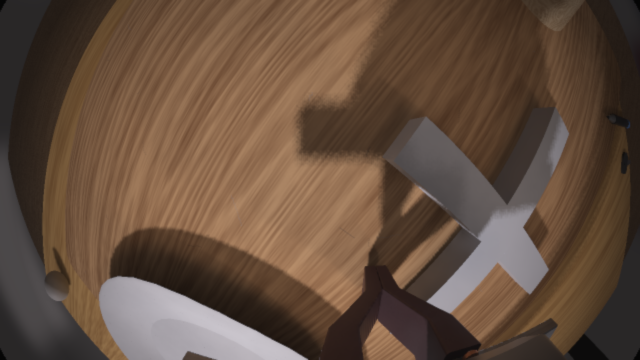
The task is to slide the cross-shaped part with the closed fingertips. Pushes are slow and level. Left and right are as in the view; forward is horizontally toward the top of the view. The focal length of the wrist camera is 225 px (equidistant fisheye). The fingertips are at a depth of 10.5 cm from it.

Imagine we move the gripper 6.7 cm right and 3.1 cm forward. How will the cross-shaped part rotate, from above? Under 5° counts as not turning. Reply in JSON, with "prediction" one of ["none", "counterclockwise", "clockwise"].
{"prediction": "none"}

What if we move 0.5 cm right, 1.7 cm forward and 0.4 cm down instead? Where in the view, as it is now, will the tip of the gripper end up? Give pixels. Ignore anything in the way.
(385, 248)
